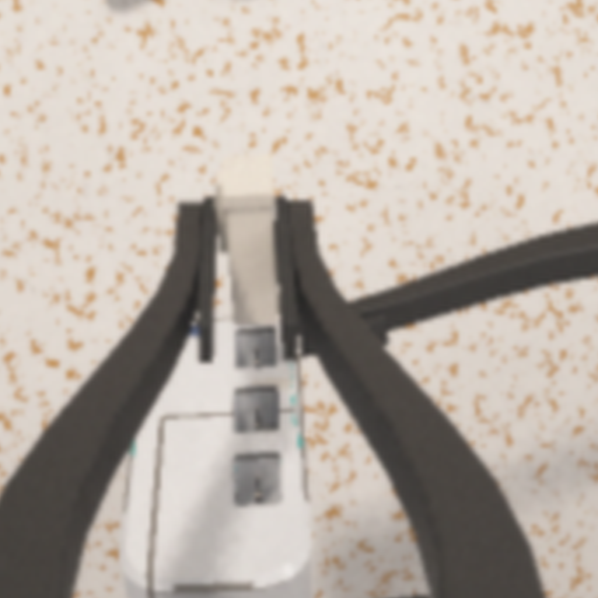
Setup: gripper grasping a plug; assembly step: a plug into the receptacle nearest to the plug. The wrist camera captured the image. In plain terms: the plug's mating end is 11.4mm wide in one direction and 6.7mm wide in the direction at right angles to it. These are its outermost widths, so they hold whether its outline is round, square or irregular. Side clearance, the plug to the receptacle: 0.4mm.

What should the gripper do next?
Tilt the plug's rear end 2.8° toward the viewer, pivoting on its tip. Shift the plug 1 mm to the left. Then push it straight in.
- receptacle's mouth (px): (256,408)
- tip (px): (255,305)
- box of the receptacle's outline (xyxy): [232, 383, 280, 434]
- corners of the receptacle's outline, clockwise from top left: (233,386), (278,383), (280,431), (232,434)
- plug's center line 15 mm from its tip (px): (250,217)
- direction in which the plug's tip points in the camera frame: [0.06, 0.90, 0.44]
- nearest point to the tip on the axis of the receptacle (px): (246,304)
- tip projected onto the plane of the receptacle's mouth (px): (264,409)
